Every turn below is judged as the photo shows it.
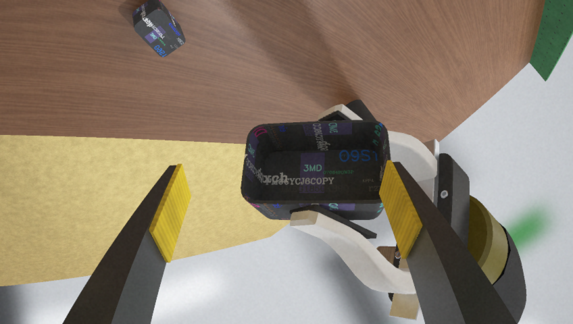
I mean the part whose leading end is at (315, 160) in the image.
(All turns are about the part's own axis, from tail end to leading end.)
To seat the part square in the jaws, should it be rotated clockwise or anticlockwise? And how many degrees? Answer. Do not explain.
11° clockwise
